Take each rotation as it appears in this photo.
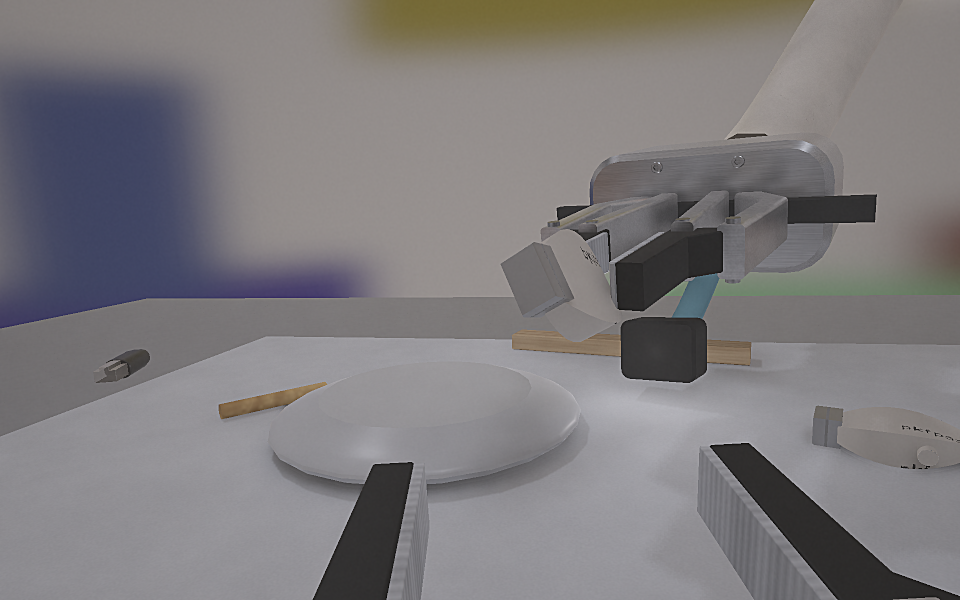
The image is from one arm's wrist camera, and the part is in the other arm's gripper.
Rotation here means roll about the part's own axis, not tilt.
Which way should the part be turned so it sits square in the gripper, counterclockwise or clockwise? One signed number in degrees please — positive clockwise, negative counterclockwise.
30.5

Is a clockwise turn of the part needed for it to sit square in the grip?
yes
